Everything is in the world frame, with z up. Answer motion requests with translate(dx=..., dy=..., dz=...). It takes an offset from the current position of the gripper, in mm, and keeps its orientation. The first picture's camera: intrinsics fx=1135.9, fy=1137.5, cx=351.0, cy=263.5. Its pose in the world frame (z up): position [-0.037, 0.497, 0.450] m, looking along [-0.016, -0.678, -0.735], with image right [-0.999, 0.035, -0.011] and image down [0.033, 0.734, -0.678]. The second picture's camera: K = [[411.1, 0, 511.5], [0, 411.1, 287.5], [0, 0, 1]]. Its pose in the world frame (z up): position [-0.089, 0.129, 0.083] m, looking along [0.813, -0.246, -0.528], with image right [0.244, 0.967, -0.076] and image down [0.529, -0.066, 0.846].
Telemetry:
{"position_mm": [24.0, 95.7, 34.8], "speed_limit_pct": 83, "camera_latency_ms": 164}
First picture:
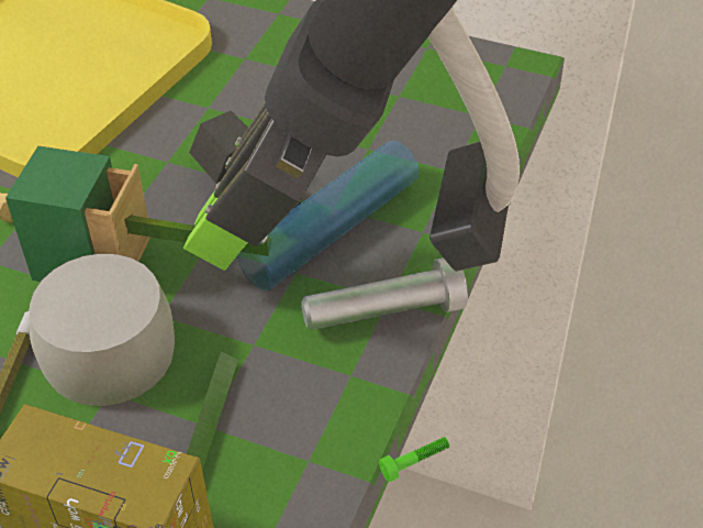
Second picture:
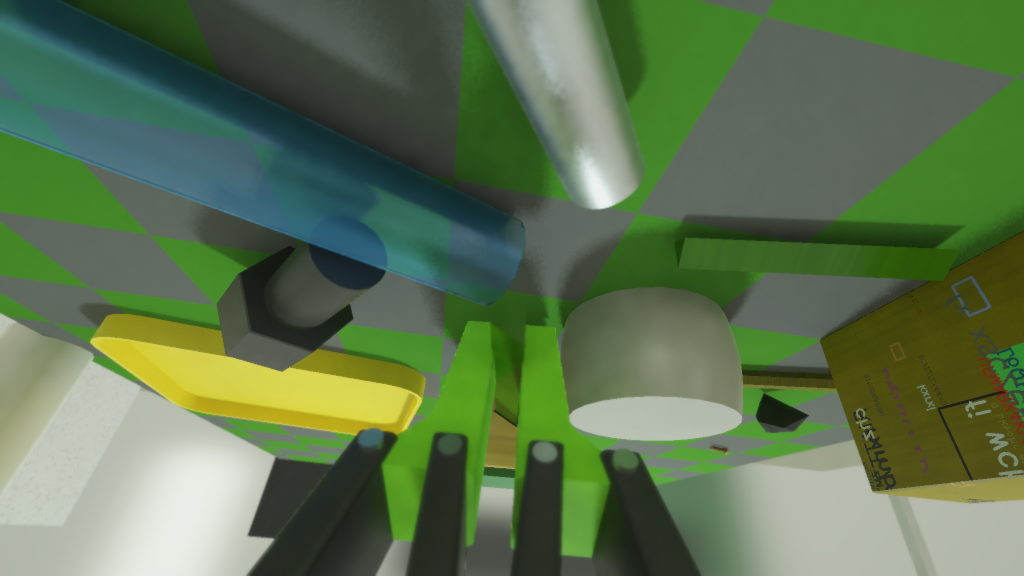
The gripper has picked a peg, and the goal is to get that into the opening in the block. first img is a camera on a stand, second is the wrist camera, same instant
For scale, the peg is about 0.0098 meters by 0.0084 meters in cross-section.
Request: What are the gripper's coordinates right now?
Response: [24.0, 95.7, 34.8]
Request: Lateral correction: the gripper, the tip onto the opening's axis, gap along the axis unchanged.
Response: translate(dx=0.0, dy=-0.1, dz=0.0)
